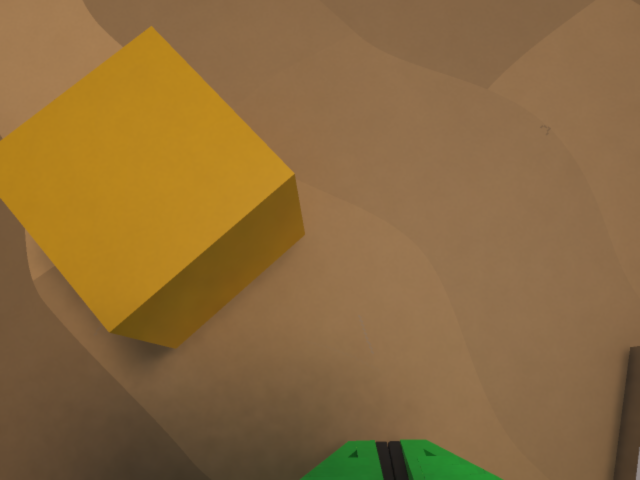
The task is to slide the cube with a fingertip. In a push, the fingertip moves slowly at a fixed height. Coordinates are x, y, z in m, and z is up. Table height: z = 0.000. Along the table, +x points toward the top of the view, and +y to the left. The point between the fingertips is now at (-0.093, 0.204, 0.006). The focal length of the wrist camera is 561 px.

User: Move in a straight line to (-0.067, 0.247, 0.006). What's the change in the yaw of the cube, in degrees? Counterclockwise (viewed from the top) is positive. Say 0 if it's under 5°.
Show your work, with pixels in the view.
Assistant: The push goes from (387, 452) to (164, 309).
In the view, it goes mostly left.
The center of mass is at (164, 204). Projected to the push's height, it's at (181, 222).
The push's line passes below the center of mass.
Pushing left, below the center of mass, turns it clockwise.
Answer: -24
